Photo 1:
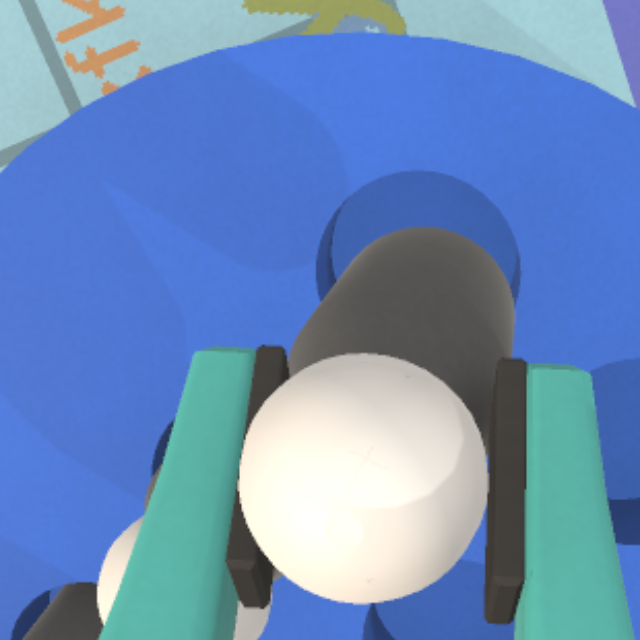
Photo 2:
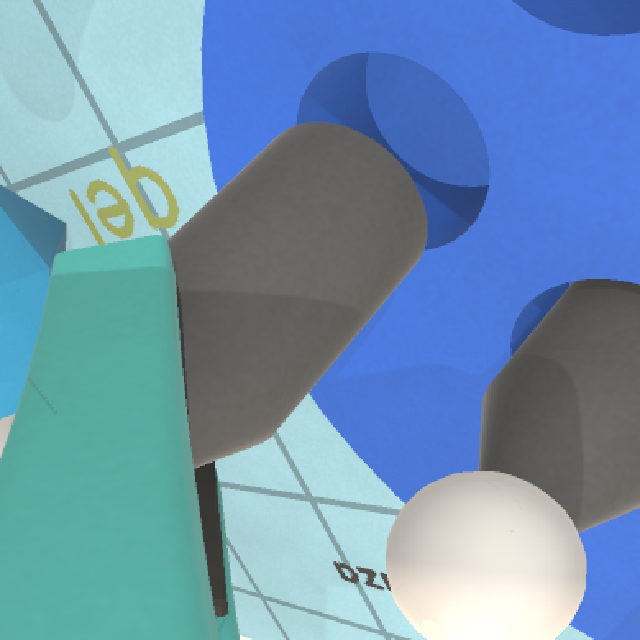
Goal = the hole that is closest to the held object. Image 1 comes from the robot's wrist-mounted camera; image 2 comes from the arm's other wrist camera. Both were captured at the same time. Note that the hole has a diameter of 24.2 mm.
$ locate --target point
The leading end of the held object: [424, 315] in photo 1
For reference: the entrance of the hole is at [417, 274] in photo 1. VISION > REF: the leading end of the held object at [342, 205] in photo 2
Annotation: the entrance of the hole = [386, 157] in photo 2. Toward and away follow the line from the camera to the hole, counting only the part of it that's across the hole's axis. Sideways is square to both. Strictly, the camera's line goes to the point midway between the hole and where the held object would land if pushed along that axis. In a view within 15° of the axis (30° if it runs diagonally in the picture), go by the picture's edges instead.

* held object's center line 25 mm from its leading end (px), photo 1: [397, 388]
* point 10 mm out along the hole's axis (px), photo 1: [412, 292]
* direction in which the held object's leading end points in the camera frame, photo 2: [0.63, -0.66, 0.41]
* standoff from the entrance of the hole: 11.9 mm
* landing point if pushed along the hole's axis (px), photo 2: [403, 149]
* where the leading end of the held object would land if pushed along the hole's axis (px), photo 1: [428, 293]
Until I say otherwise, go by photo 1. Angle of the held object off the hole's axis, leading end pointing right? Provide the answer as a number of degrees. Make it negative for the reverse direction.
3
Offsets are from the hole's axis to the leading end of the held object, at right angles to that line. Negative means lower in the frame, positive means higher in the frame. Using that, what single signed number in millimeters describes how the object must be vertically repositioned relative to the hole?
+2.2 mm
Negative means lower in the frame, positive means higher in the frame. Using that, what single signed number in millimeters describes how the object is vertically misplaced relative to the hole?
-2.2 mm
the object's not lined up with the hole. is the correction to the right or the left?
to the left
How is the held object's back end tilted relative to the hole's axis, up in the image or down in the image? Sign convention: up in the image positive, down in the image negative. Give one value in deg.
-2
